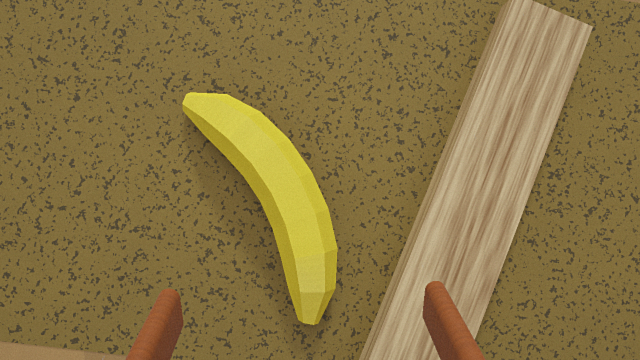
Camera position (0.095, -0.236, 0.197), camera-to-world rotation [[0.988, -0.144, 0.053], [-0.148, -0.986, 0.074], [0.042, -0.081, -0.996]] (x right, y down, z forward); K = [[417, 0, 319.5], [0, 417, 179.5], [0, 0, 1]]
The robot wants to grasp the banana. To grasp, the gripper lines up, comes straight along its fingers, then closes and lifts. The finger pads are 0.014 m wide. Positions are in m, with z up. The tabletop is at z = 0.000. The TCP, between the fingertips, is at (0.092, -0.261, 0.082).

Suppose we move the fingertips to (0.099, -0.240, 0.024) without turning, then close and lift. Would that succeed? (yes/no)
no
